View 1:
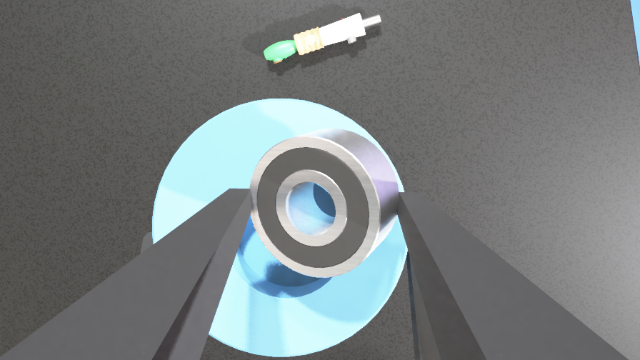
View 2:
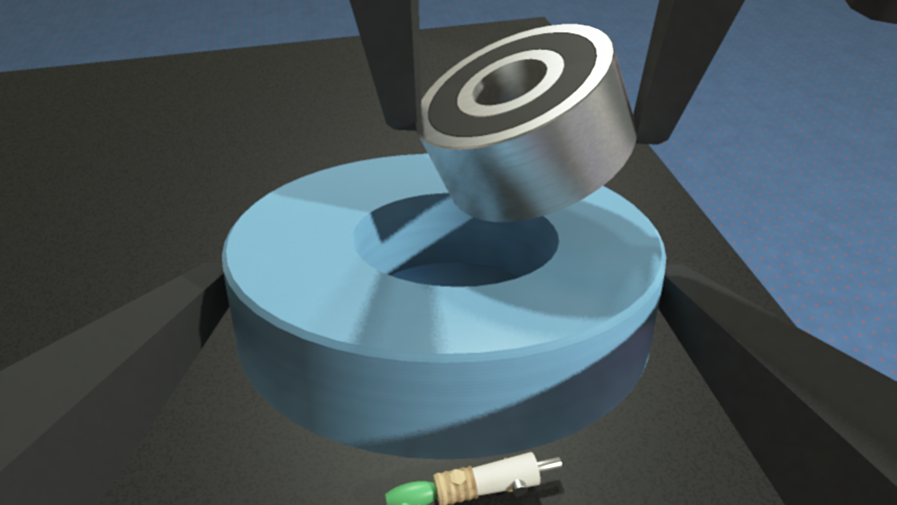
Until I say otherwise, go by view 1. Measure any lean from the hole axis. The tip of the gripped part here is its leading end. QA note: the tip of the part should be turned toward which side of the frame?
Left

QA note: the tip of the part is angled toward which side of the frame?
Right

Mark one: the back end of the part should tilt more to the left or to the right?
right

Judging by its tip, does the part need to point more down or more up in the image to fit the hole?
down

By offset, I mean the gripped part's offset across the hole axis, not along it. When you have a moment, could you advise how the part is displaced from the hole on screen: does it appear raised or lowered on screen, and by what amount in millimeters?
Raised, 14 mm

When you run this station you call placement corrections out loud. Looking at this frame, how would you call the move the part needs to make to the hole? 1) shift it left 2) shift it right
1
